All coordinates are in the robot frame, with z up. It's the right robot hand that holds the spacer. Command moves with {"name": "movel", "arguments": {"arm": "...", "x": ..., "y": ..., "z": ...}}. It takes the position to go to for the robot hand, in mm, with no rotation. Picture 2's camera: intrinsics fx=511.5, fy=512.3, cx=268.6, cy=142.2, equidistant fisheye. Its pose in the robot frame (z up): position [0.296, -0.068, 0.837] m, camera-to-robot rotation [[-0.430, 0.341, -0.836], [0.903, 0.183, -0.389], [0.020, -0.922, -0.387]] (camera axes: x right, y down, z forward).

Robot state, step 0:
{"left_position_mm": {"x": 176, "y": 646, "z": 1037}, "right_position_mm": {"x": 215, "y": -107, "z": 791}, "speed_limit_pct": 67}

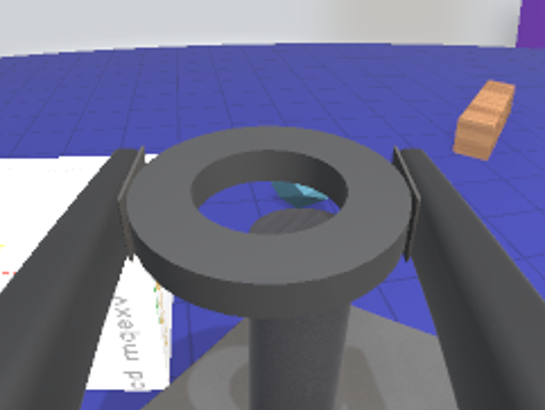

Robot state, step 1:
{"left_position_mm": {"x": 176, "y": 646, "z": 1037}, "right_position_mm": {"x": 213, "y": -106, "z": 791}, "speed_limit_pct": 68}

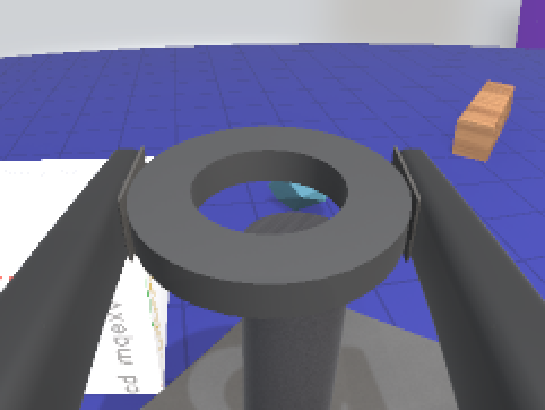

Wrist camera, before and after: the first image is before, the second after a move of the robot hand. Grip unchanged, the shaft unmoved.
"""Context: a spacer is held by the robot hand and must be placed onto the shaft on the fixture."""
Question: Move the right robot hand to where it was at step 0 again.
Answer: {"name": "movel", "arguments": {"arm": "right", "x": 215, "y": -107, "z": 791}}

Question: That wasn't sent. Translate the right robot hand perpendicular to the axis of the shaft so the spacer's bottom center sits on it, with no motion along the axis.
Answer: {"name": "movel", "arguments": {"arm": "right", "x": 212, "y": -101, "z": 791}}

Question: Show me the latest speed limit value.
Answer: 68%
